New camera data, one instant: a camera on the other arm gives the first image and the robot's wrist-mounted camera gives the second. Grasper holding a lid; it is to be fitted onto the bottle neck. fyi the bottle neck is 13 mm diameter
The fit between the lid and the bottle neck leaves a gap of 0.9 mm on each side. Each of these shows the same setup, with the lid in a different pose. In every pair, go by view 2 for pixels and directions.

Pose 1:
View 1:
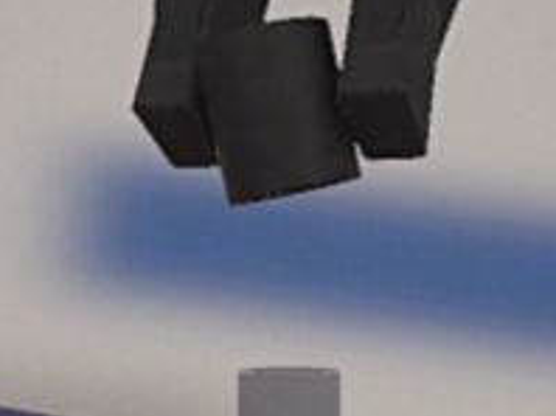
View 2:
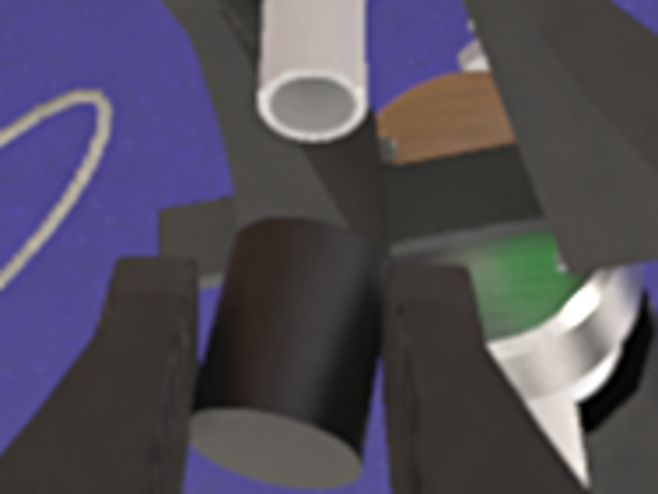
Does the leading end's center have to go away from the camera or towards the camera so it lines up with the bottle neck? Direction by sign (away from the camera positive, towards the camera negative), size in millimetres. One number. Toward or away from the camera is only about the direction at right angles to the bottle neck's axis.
1.6
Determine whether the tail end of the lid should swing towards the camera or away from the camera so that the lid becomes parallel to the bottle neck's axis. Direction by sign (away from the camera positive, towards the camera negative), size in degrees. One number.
-7
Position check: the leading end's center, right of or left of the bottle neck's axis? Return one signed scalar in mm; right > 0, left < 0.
0.3
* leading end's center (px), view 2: (313, 259)
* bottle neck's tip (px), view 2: (312, 105)

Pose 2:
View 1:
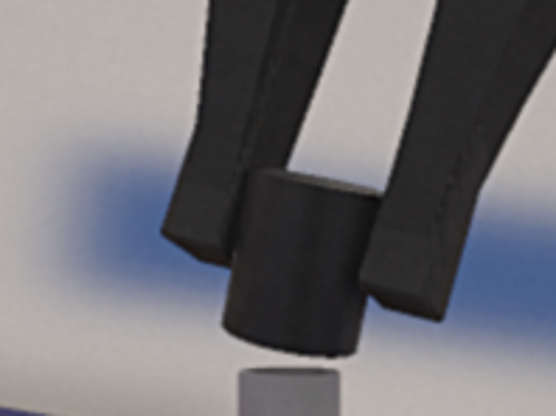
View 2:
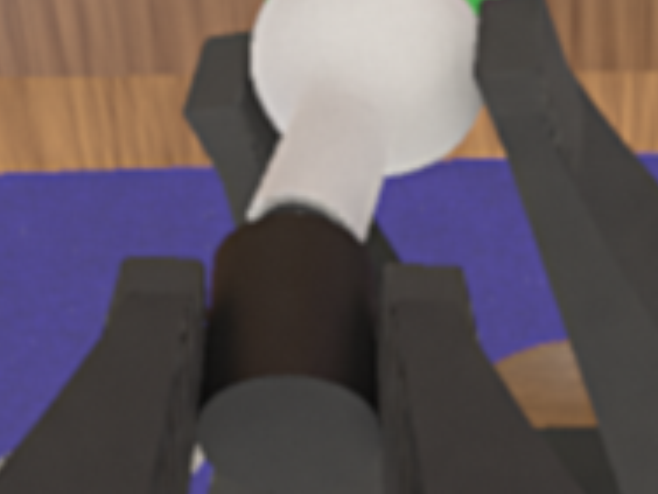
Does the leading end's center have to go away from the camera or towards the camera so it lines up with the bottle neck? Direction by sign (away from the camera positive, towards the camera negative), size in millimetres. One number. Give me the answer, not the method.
-0.4
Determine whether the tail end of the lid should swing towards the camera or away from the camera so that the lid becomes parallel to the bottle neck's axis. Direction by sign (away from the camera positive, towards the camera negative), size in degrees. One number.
-2
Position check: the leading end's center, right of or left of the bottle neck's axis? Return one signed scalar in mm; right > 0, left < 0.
0.2
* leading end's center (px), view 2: (292, 269)
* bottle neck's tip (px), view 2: (300, 241)
